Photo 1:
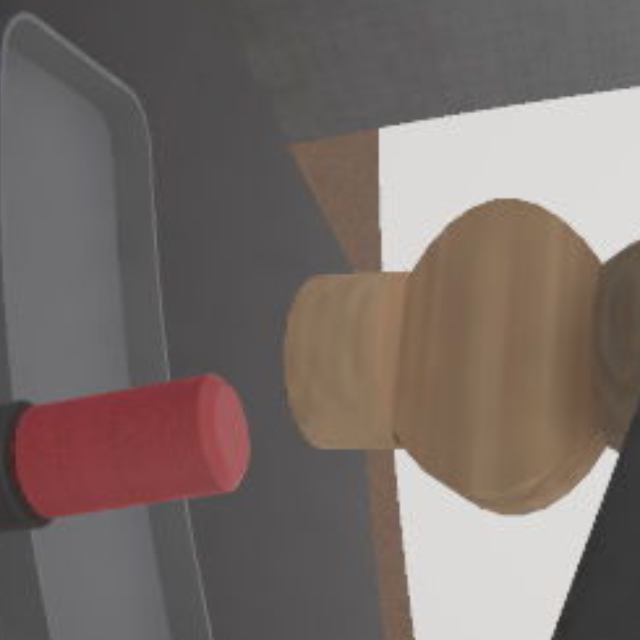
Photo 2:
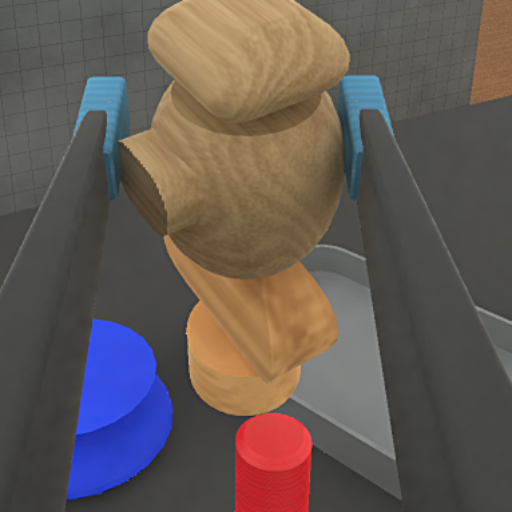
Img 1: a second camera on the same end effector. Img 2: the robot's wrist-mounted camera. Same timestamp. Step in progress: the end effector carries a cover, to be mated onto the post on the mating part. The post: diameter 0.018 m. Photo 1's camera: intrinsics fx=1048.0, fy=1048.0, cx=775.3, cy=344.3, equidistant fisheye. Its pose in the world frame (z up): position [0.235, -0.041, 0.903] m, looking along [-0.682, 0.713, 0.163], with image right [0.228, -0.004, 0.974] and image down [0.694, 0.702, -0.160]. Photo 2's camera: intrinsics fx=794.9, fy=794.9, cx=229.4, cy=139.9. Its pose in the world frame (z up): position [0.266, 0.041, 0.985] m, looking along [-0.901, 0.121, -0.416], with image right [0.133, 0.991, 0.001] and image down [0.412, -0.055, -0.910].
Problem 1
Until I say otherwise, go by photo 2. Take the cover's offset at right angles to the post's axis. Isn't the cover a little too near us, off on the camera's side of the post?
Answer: No
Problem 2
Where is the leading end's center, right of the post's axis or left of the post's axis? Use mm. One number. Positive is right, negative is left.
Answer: -7.0
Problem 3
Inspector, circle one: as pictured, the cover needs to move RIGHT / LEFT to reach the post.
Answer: Right
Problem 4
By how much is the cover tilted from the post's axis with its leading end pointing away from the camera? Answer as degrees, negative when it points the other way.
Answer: 13
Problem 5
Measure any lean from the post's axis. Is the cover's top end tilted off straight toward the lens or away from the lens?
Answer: Toward the lens, 13 degrees.
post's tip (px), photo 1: (232, 430)
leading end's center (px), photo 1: (322, 362)
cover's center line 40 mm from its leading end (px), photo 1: (582, 355)
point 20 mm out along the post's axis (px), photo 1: (354, 410)
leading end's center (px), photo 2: (244, 367)
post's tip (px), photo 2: (273, 434)
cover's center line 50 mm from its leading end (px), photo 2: (245, 207)
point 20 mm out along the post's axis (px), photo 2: (275, 367)
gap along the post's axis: 16.4 mm
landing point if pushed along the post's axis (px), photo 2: (244, 422)
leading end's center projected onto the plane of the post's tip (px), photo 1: (222, 379)
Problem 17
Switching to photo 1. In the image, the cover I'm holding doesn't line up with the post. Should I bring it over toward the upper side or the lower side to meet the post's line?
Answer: lower
